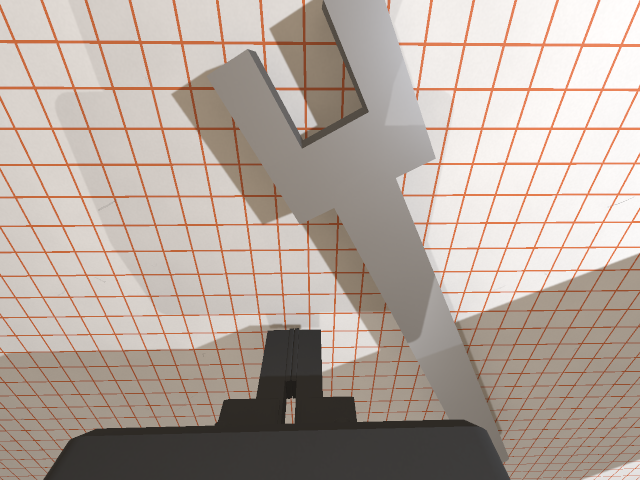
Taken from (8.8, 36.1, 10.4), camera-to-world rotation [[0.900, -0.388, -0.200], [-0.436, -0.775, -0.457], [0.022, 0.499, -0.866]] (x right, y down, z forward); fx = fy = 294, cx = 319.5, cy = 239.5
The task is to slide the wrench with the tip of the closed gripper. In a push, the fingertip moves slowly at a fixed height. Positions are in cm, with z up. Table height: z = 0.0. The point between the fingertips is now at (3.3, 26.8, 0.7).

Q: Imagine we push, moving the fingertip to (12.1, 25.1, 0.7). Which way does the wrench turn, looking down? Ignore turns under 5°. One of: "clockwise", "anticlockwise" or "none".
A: clockwise

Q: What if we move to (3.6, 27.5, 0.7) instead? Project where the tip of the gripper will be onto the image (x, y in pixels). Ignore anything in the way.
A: (293, 325)

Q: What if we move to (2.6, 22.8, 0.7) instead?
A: (319, 387)

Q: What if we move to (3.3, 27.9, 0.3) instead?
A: (283, 314)

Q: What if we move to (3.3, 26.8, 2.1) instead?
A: (293, 363)
